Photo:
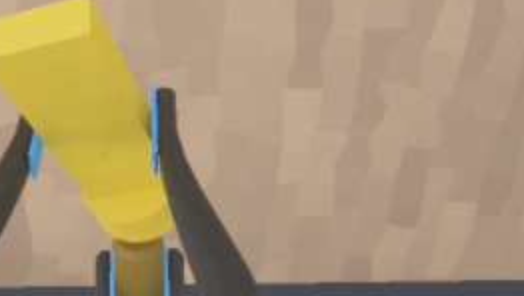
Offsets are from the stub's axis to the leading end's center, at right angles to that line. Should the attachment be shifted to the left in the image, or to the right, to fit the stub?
It should be shifted to the left.
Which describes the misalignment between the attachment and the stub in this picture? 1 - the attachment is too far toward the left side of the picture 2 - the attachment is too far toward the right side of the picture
2
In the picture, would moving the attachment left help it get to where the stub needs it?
Yes
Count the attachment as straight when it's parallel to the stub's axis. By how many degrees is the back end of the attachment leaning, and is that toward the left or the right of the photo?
16°, toward the left.
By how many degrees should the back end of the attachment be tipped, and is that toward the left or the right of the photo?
16°, toward the right.
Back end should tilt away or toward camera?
away
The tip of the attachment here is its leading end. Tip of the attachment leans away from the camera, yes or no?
Yes
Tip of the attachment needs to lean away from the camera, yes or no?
No
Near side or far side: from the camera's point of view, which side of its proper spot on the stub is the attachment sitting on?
Near side
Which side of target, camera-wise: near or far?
Near.
